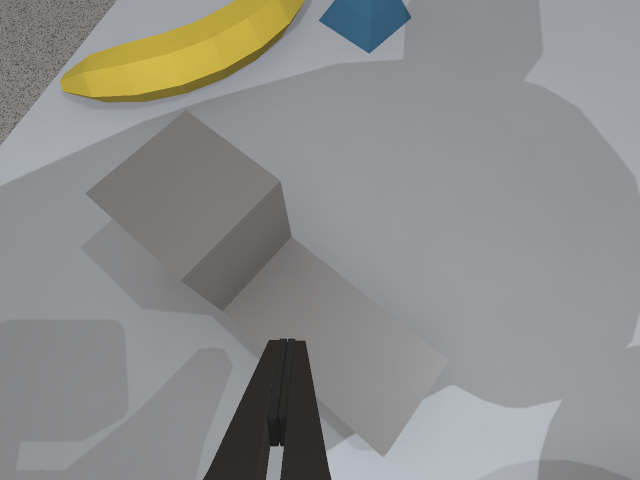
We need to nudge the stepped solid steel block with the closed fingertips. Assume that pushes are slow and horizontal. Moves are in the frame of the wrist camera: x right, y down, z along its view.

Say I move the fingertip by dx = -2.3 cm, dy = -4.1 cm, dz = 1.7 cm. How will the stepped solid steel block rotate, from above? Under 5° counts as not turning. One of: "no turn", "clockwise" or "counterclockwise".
no turn

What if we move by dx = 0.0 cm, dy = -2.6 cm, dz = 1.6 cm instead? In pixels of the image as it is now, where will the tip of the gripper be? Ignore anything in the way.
(292, 261)

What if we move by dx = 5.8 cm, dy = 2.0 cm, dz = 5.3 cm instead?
(430, 360)

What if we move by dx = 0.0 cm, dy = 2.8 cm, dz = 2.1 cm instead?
(293, 410)

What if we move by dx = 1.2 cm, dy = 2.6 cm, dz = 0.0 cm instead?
(328, 440)

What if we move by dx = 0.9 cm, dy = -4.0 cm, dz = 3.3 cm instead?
(318, 223)

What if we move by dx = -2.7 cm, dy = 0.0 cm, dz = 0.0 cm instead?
(197, 351)
